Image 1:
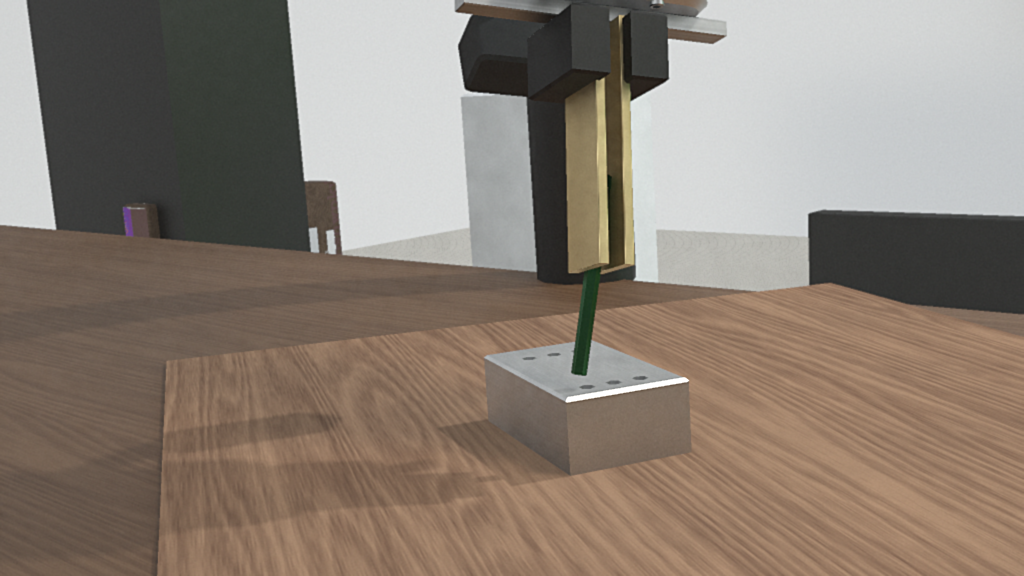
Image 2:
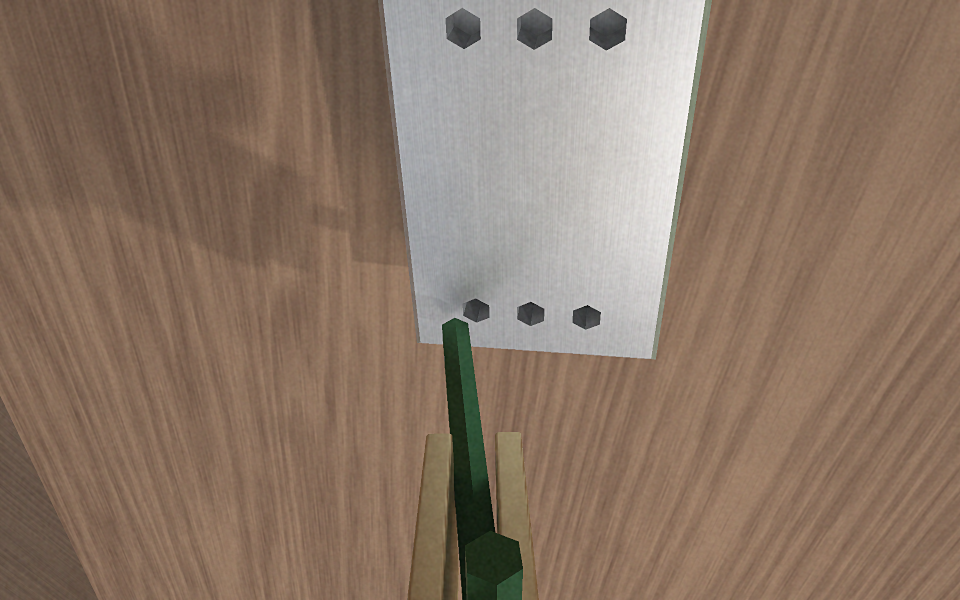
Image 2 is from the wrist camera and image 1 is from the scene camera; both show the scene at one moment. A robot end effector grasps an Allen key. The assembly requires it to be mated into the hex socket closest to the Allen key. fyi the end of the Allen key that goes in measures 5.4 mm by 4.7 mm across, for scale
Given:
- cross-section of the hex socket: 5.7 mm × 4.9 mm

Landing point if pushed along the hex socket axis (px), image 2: [459, 312]
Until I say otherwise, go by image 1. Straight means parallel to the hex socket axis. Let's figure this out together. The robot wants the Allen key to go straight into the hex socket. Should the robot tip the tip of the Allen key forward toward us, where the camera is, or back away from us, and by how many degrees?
Back away from us, 9 degrees.
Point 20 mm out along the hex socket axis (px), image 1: [583, 328]
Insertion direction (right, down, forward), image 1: [0.06, 0.98, 0.17]
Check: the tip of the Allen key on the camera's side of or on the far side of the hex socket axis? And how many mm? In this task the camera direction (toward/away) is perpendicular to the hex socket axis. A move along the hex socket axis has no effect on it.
1.9 mm to the camera's side
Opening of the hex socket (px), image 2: [476, 310]
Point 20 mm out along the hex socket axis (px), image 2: [457, 387]
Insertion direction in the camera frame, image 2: [0.15, -0.59, 0.79]
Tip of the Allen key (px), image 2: [455, 328]
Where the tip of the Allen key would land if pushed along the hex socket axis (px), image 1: [579, 388]
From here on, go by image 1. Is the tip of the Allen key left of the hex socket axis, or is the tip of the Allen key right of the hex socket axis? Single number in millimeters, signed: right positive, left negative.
-2.6
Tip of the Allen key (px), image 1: [578, 374]
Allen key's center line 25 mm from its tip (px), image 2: [465, 427]
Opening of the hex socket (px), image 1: [587, 386]
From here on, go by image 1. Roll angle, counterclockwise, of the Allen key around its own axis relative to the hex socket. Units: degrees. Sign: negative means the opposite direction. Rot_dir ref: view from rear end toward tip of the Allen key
-1
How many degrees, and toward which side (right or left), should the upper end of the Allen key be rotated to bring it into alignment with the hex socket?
11° to the left
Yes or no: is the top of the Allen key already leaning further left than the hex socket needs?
no
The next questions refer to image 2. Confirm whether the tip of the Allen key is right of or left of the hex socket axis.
Left
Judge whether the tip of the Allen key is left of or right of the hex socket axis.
Left
